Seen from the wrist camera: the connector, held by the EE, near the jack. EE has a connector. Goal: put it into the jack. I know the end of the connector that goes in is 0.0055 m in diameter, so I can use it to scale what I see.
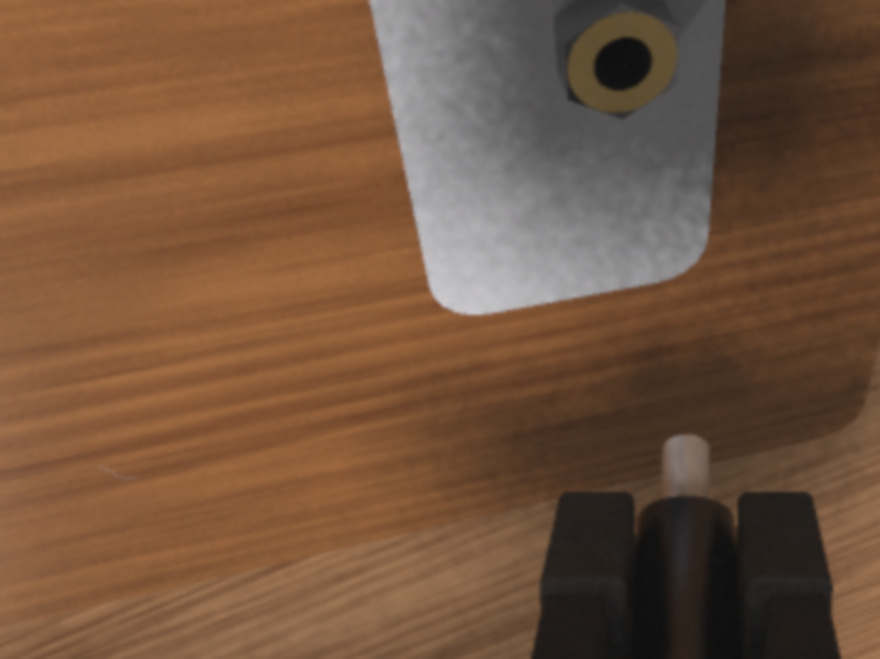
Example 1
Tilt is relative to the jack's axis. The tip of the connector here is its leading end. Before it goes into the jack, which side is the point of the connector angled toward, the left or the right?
It's angled toward the right.

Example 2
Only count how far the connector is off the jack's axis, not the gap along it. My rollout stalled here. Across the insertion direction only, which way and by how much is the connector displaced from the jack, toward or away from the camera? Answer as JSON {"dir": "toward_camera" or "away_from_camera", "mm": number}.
{"dir": "away_from_camera", "mm": 39.0}

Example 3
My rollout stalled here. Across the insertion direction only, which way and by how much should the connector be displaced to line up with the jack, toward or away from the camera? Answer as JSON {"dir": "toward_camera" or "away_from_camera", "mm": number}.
{"dir": "toward_camera", "mm": 39.0}

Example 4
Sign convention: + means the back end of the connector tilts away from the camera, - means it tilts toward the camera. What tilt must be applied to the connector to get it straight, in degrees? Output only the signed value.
+4

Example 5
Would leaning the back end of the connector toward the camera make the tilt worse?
Yes

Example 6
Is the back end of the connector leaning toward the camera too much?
Yes
